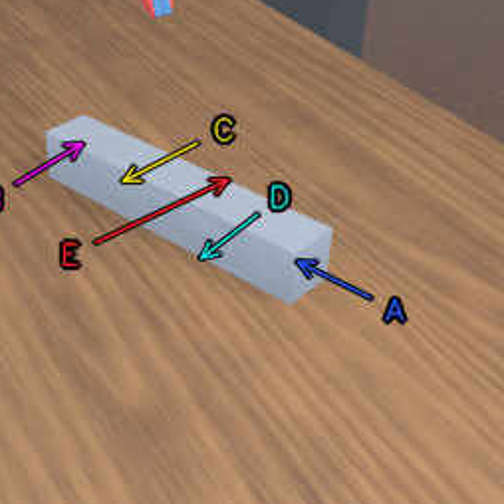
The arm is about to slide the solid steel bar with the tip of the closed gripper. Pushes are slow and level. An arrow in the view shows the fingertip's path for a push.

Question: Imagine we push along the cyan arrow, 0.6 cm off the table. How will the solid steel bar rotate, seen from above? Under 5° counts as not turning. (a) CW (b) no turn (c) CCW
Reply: a
